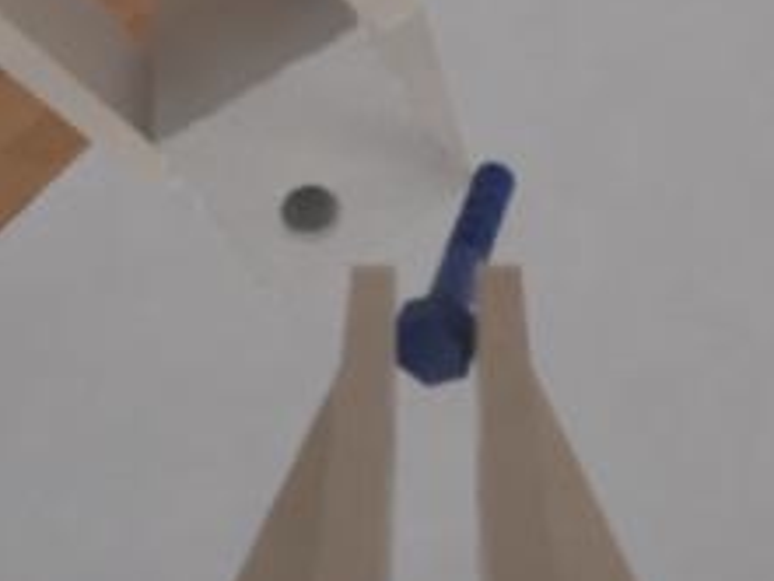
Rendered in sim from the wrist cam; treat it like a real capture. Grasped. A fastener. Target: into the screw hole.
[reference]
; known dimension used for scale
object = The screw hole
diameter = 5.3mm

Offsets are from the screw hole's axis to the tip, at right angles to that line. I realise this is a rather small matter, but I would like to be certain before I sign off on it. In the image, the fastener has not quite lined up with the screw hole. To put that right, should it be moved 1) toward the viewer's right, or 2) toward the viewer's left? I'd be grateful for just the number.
2
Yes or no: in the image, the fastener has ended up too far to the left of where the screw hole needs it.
No
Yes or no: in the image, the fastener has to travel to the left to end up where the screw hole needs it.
Yes
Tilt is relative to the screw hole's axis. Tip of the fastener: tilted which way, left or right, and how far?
22° to the right
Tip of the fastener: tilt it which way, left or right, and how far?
22° to the left
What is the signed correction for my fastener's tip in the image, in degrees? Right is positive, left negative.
-22°
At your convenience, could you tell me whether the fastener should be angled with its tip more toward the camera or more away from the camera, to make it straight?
Toward
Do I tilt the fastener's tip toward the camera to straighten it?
Yes.
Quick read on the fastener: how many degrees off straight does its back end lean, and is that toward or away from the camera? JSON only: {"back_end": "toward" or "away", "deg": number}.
{"back_end": "toward", "deg": 4}
